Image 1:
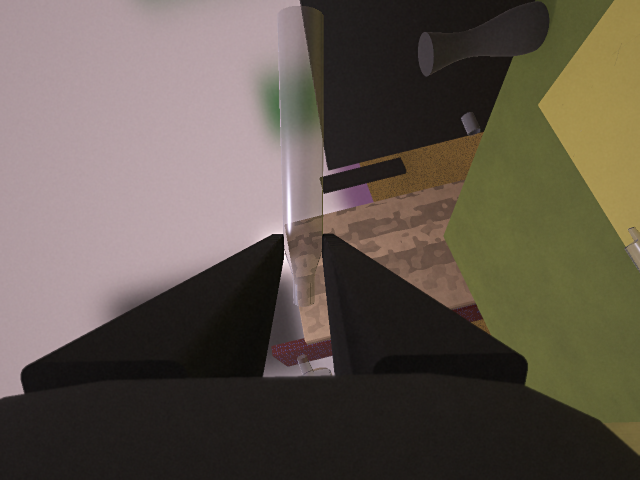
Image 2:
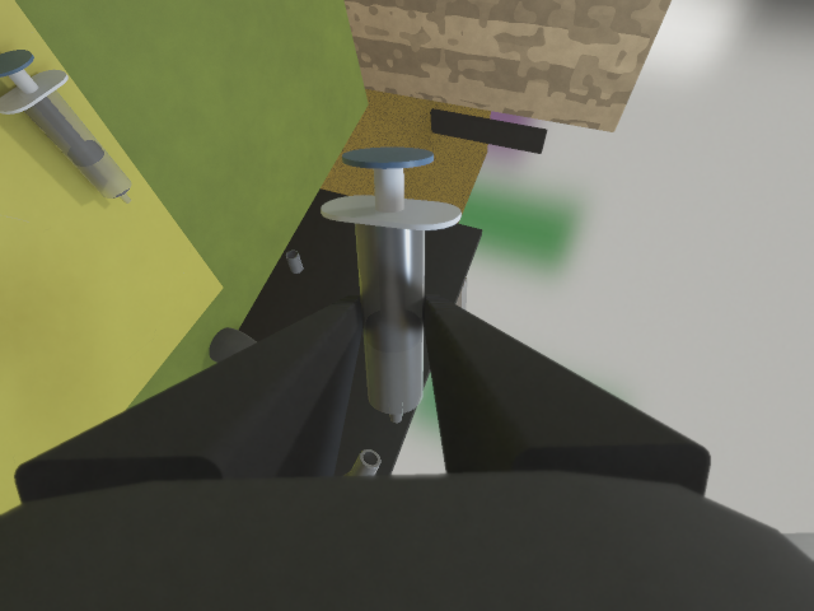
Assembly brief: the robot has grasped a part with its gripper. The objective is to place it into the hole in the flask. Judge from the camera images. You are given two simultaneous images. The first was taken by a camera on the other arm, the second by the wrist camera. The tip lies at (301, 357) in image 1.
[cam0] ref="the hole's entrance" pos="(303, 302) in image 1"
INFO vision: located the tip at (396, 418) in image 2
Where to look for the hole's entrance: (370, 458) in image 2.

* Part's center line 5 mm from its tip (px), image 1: (305, 366)
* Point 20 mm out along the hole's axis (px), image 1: (304, 341)
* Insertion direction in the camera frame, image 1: [0.00, -0.97, -0.23]
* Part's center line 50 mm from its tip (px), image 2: (392, 308)
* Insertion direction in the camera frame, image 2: [-0.39, 0.80, 0.45]
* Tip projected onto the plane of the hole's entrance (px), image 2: (371, 462)
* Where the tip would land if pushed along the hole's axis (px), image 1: (300, 304)

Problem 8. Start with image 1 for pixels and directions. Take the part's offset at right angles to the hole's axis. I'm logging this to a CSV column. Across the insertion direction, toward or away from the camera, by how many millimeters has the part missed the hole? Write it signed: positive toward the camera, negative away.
1.5

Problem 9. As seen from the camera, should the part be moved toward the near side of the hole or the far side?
far

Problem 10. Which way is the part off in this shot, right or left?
It's off to the left.

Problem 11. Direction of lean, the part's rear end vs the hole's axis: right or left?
Right

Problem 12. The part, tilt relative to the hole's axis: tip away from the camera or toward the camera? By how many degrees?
Away, 10°
